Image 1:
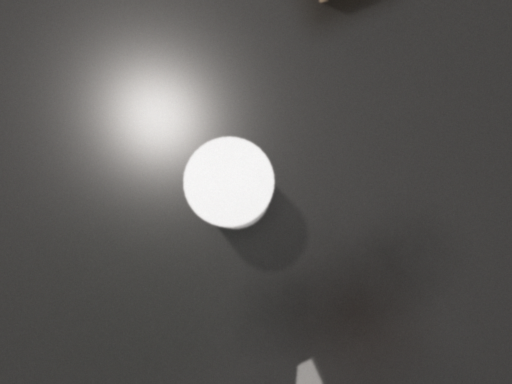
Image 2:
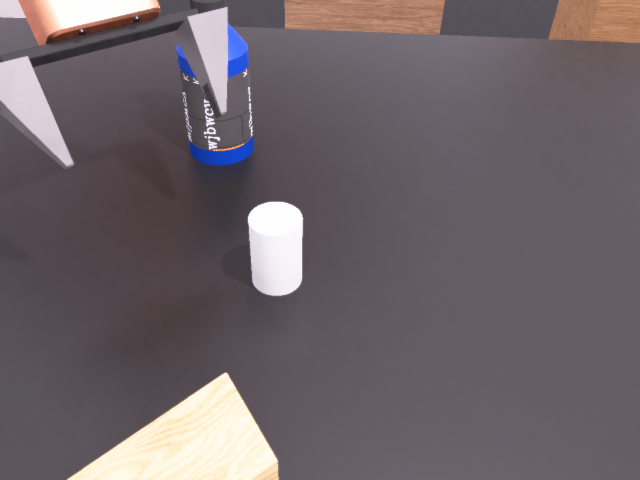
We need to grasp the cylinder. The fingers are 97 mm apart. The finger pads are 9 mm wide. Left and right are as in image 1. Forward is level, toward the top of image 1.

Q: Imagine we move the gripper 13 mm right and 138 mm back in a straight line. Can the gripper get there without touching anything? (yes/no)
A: no
